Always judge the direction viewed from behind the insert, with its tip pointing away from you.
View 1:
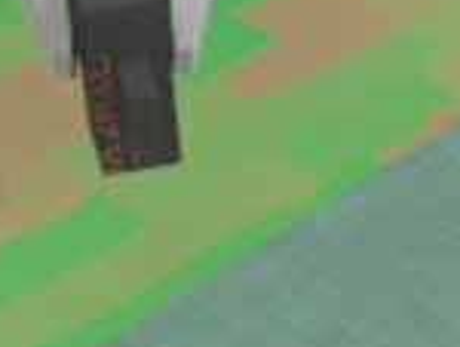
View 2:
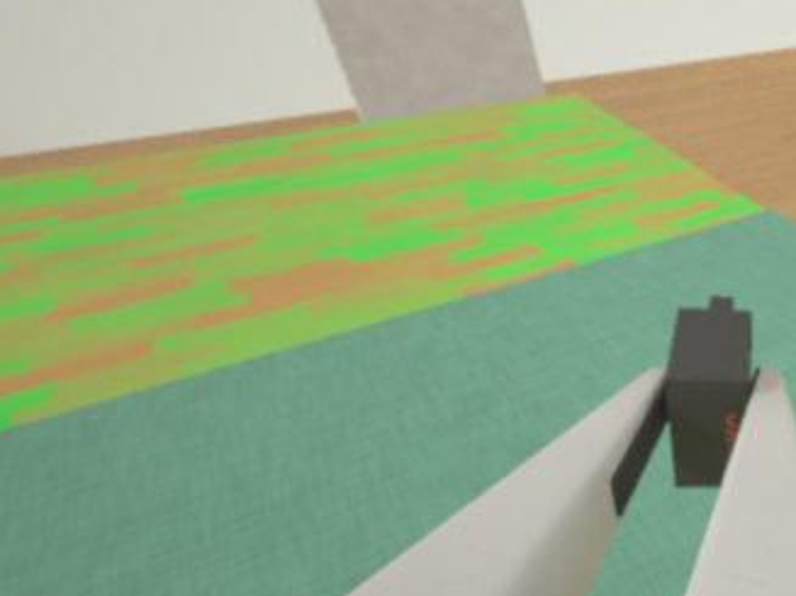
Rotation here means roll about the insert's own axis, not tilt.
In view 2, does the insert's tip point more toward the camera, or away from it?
away
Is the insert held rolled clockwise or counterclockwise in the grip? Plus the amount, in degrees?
7 degrees clockwise
